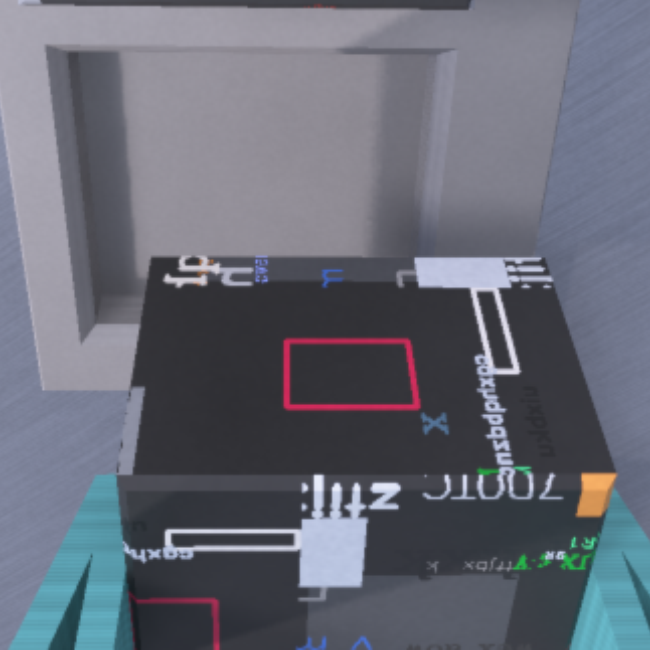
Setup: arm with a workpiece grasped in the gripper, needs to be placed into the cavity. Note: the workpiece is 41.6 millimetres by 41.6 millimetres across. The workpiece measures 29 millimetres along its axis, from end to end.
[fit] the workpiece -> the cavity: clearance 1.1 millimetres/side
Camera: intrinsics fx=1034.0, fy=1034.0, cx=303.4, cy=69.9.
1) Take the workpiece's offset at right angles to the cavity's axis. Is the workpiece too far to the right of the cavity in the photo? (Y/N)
Y
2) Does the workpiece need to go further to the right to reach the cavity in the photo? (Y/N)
N
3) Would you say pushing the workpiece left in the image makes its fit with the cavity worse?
No
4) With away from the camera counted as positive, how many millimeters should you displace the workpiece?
-10.9 mm
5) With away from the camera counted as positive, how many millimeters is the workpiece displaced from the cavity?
10.9 mm
